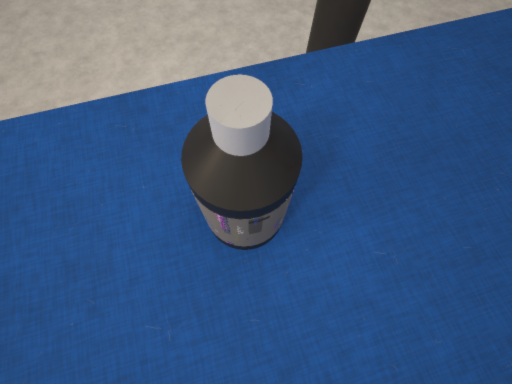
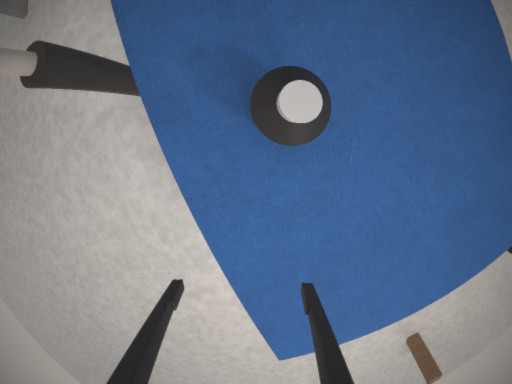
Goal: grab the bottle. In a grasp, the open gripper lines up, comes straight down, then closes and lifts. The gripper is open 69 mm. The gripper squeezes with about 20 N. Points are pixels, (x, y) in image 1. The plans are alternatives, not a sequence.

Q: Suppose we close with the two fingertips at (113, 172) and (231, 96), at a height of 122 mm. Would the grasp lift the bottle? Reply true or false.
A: false

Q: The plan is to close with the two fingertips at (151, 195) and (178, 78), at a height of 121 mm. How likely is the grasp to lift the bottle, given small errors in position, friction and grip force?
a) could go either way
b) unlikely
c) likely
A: b

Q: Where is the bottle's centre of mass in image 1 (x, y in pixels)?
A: (243, 184)
